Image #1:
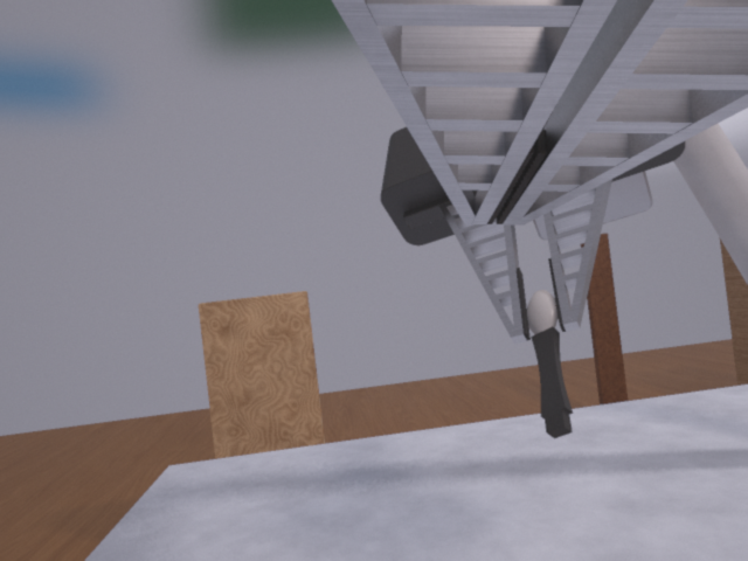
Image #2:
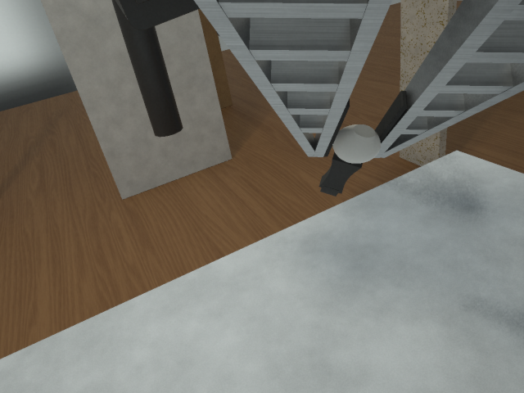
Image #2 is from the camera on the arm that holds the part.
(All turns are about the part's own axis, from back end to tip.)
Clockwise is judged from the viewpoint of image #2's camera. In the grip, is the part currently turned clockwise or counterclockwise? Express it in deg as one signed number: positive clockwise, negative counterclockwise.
+17
